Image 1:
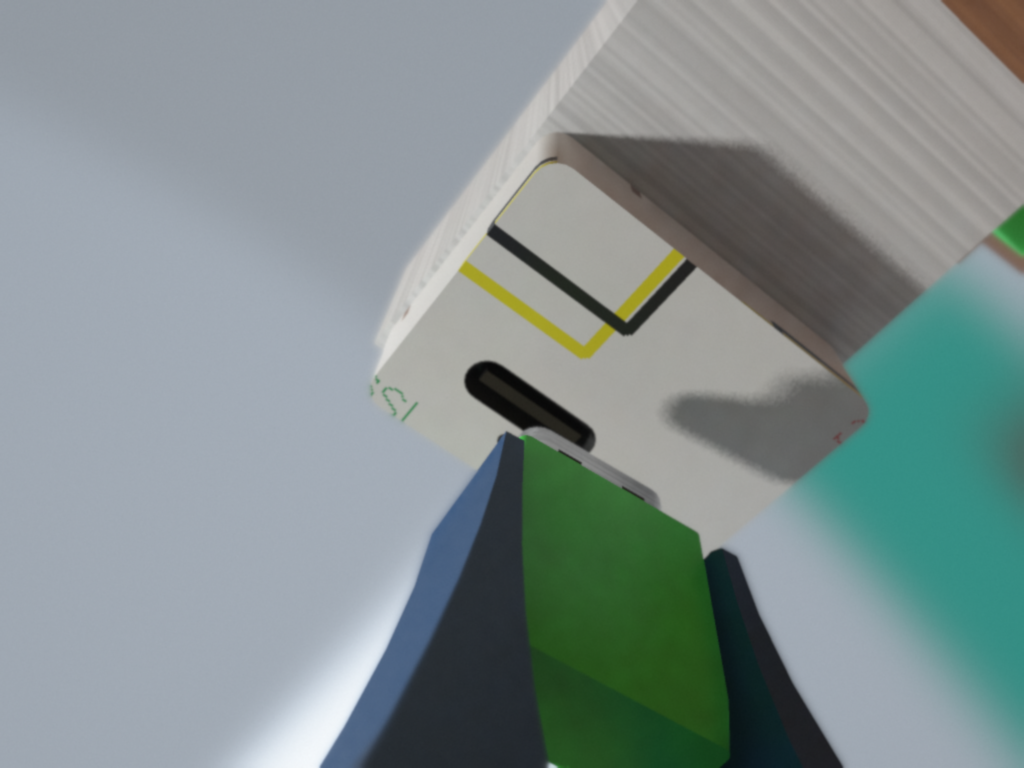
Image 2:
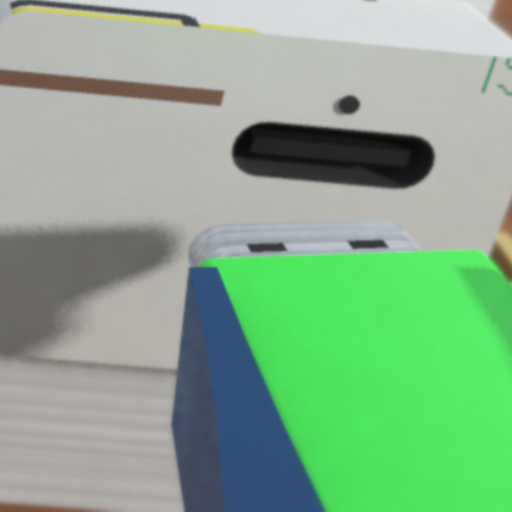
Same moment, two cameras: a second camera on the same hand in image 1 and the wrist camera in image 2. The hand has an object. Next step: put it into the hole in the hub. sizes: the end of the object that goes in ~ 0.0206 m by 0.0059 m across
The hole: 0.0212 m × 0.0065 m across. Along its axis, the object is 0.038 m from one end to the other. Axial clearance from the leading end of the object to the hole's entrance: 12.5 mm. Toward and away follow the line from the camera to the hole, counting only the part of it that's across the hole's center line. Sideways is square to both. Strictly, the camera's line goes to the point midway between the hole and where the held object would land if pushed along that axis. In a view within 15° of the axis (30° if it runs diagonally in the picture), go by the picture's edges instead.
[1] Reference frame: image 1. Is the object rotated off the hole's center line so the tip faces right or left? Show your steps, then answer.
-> Tip at (588,475)
30 mm back along its center line: (585,654)
If it were straight, that would be at (598,663)
The difference has a component of 13.3 px left
At about 10.77 px/mm, that's 13.3 / 10.77 = 1.2 mm
Its tail end leans asin(1.2 / 30) = 2° that way, so its tip points right
=> Right
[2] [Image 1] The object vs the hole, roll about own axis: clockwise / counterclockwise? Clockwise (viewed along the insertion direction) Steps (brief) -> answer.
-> Across its tip, its midline runs from (519,435) to (655,514)
Matched to the hole, that would run from (524,429) to (649,519)
So it's rolled about 6° counterclockwise
=> Counterclockwise
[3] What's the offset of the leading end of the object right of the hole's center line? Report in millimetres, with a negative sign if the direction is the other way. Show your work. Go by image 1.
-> Tip at (588,475), hole at (530,411)
Gap along the axis ≈ 12.5 mm
Pushed straight in, it lands at (585,422)
Its miss has a component of 54.4 px right
Scale that way ≈ 7.29 px/mm
Offset = 54.4 / 7.29 = 7.5 mm
=> 7.5
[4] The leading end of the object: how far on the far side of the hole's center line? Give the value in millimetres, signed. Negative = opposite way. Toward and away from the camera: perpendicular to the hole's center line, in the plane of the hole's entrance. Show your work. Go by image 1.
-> Image 1: tip at (588,475), hole at (530,411)
Image 2: tip at (296,247), hole at (333,155)
Let g be the gap along the axis, d the offset away from image 1's camera, and s the offset to the right in image 1
s ≈ 7.5 mm
In image 1 it looks 7.6 mm out along the axis: 0.52 g + 0.85 d - 0.05 s = 7.6
In image 2 it looks 5.5 mm out along the axis: 0.59 g - 0.81 d - 0.05 s = 5.5
Solving: g = 12.4 mm, d = 1.8 mm
=> 1.8
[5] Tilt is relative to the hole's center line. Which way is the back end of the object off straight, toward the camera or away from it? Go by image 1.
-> Toward the camera, by 2°.
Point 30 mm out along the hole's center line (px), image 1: (523,557)
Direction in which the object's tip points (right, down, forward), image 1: [0.09, -0.46, 0.89]
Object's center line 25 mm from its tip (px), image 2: (424,456)
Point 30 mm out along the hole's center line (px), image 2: (467,354)
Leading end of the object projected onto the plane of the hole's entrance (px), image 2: (260,177)
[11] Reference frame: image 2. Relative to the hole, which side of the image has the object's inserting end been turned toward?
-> Left
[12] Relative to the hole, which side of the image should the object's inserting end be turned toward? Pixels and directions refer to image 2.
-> Right
